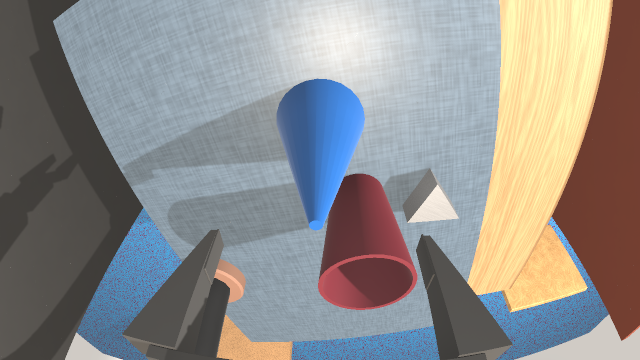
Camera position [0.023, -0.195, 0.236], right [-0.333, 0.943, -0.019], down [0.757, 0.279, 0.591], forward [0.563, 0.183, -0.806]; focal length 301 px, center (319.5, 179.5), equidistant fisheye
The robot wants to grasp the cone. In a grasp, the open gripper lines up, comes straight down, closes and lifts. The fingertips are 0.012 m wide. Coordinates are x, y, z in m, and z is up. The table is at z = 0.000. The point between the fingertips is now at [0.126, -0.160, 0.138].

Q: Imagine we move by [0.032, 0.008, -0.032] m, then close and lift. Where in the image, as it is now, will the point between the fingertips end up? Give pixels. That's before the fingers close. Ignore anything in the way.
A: [315, 238]

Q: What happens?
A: The fingers miss it, and close on air.

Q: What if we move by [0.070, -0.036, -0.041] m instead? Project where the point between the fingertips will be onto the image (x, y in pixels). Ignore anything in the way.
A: [241, 246]

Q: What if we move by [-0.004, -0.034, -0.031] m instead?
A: [264, 178]

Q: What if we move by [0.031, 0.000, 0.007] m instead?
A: [300, 286]

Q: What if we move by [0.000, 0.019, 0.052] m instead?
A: [363, 348]
